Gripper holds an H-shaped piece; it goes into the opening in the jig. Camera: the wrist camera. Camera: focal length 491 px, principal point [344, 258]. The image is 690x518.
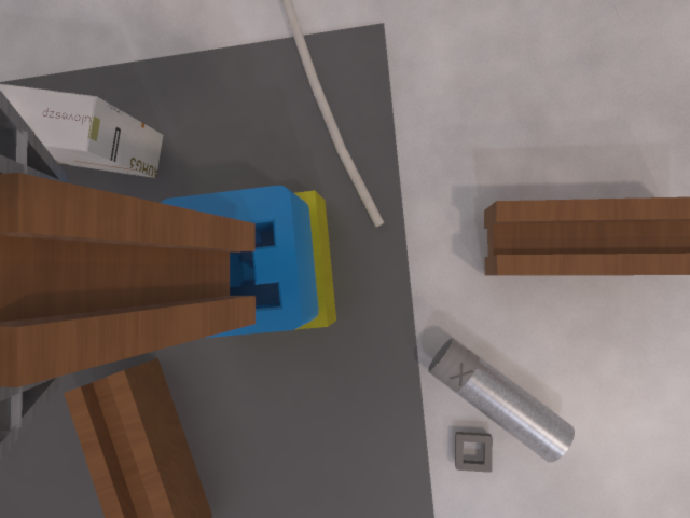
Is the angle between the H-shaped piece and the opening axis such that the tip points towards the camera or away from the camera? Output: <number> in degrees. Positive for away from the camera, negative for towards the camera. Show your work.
Tip at [209, 273]
50 mm back along its center line: [105, 275]
If it were straight, that would be at [128, 274]
The difference has a component of 23.7 px away from the camera
At about 3.9 px/mm, that's 23.7 / 3.9 = 6.1 mm
Its rear end leans asin(6.1 / 50) = 7° that way, so its tip points towards the camera
So: -7

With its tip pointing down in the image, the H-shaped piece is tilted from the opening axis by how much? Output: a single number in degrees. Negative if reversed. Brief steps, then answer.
Tip at [209, 273]
50 mm back along its center line: [105, 275]
If it were straight, that would be at [128, 274]
The difference has a component of 2.1 px down in the image
At about 4.16 px/mm, that's 2.1 / 4.16 = 0.5 mm
Its rear end leans asin(0.5 / 50) = 1° that way, so its tip points up in the image
So: -1

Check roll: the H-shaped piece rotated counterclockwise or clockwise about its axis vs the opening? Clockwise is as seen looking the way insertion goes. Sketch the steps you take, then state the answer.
Across its tip, its midline runs from [209, 322] to [209, 224]
Matched to the opening, that would run from [213, 322] to [205, 225]
So it's rolled about 5° clockwise
So: clockwise

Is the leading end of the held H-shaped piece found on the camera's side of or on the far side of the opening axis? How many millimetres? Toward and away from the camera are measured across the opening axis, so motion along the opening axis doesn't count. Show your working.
Tip at [209, 273], opening at [234, 268]
Gap along the axis ≈ 27.0 mm
Pushed straight in, it lands at [236, 273]
Its miss has a component of 1.7 px towards the camera
Scale that way ≈ 2.45 px/mm
Offset = 1.7 / 2.45 = 0.7 mm
So: camera's side, 0.7 mm

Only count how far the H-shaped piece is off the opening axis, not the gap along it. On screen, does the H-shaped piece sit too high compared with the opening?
No

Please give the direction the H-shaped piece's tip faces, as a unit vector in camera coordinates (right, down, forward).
[0.23, 0.02, 0.97]

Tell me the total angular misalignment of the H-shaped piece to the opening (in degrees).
7 degrees
